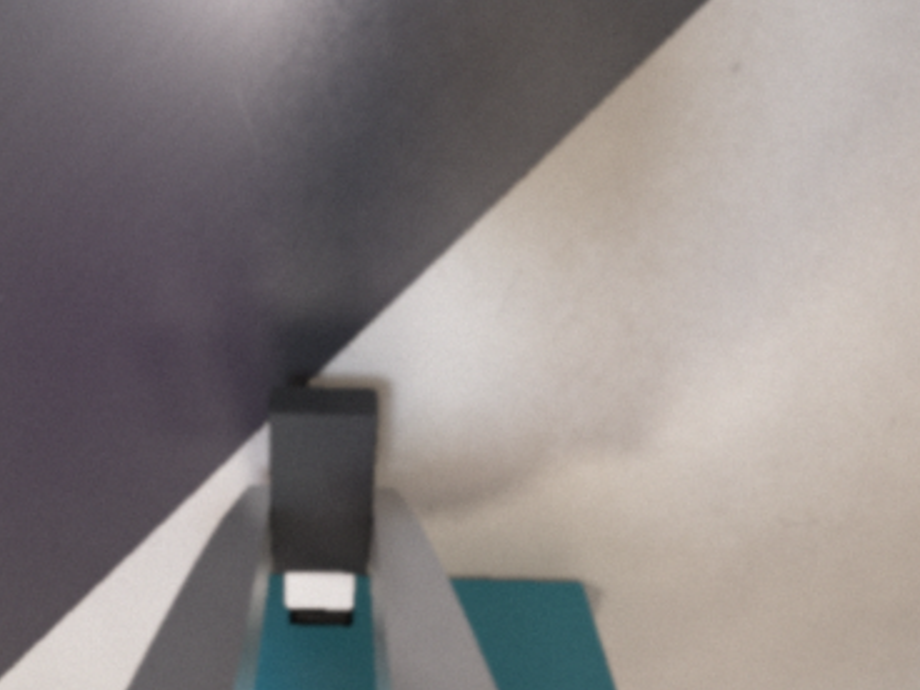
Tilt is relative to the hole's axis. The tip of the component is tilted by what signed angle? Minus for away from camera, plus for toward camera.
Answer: +3°
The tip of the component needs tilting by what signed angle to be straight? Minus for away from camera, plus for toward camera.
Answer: -3°
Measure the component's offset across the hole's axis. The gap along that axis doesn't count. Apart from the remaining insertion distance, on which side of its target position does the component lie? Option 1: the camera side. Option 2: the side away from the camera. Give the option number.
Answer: 1
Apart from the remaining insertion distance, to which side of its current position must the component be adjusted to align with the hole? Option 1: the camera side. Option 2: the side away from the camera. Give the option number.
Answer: 2
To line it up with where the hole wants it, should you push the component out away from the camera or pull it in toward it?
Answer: Push out
